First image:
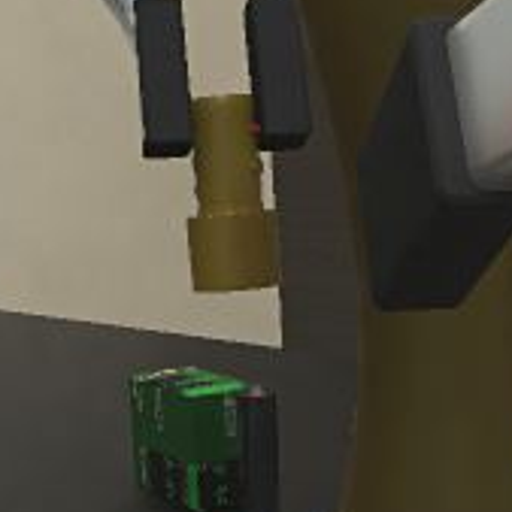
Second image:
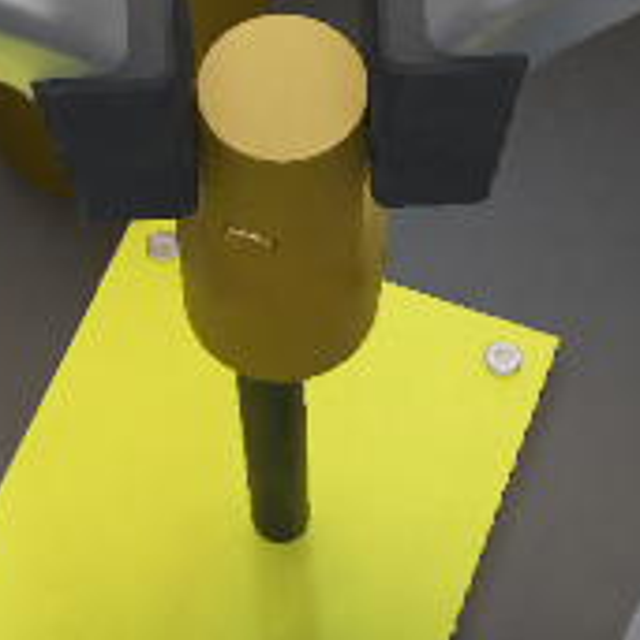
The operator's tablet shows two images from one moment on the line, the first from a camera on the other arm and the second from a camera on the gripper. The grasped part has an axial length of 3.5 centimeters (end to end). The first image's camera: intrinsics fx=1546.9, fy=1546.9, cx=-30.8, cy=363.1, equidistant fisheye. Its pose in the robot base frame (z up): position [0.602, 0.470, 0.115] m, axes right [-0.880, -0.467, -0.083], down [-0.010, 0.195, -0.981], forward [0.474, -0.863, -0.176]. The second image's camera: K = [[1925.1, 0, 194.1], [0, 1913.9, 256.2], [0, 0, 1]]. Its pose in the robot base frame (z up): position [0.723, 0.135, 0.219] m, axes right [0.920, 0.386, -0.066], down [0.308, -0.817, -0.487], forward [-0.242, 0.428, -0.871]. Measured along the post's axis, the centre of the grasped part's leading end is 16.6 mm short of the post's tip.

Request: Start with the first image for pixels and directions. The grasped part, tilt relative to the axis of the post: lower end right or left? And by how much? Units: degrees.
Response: 1.9 degrees right
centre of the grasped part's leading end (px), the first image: [238, 287]
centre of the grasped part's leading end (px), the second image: [281, 292]
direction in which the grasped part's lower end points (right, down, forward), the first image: [0.10, 0.99, 0.10]
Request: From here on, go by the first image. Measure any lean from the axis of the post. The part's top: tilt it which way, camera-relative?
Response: Toward the camera.
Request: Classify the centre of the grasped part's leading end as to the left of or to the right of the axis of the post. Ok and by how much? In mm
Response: 2.4 mm left
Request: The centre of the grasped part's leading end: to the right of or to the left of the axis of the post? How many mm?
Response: 2.4 mm left
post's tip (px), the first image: [256, 384]
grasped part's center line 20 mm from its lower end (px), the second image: [281, 185]
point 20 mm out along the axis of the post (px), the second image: [256, 198]
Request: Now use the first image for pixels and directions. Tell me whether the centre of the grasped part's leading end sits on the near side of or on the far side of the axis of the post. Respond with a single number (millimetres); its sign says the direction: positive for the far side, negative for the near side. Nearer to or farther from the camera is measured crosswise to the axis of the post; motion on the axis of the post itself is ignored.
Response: 7.2
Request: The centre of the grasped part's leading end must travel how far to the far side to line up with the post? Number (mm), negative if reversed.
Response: -7.2
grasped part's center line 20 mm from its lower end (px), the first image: [227, 178]
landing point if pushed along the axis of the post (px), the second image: [286, 377]
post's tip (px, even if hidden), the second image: [265, 307]
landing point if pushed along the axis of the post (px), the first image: [242, 377]
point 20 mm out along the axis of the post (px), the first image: [250, 274]
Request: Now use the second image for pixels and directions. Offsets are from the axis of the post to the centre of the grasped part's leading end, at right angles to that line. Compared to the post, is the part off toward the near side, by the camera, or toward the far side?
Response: Toward the near side, 7.4 mm.
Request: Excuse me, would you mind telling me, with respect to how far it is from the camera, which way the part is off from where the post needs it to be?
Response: Too near the camera
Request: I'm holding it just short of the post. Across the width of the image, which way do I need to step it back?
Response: To the left.
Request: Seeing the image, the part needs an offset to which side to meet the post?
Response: The left
